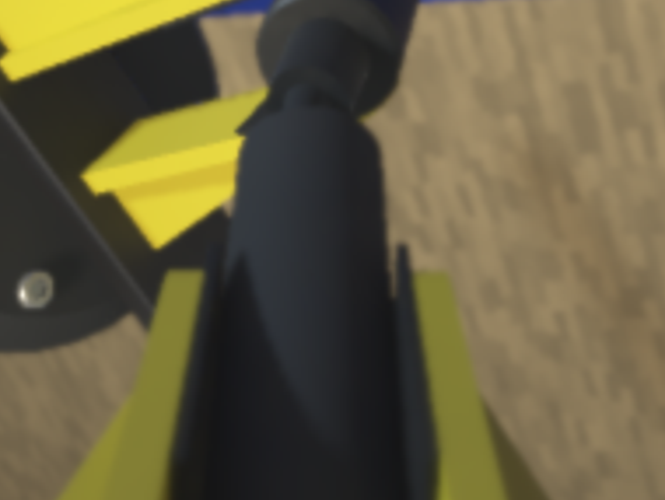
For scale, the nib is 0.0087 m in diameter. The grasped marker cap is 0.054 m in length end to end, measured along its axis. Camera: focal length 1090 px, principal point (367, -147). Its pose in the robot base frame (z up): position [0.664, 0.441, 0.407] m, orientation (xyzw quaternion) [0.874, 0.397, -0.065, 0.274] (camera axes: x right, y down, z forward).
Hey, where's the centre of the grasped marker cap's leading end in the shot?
(310, 160)

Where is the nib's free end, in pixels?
(292, 141)

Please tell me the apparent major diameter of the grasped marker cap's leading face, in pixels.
146

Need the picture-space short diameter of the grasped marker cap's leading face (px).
110

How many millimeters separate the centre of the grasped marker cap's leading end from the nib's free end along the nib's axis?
3.7 mm

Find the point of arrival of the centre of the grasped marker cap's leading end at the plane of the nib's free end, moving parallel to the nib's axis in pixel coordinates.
(319, 136)

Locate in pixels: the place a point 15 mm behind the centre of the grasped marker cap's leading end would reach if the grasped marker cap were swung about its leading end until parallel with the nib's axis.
(266, 278)

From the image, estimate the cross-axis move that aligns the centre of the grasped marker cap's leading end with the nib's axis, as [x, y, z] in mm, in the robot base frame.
[-1.1, -2.1, 0.6]

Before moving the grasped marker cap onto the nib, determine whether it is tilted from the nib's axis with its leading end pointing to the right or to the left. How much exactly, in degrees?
13.9° left

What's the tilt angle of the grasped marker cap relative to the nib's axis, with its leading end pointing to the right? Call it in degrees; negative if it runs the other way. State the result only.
-13.9

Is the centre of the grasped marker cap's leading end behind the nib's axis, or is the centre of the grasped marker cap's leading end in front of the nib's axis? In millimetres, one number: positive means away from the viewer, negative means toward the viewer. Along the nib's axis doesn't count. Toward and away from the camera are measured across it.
-1.4

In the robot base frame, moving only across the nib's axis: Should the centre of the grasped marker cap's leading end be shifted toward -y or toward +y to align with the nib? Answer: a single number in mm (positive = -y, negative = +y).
+2.1

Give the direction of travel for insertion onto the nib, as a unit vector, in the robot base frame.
[0.00, -0.25, -0.97]

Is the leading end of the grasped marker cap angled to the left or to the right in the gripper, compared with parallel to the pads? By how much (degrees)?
0.0°

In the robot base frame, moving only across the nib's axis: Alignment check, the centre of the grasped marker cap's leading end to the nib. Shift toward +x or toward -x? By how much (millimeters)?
1.1 mm -x

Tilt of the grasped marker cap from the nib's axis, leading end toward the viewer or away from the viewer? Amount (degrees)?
6.9° toward

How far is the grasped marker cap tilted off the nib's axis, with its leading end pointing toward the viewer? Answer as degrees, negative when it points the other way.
+6.9
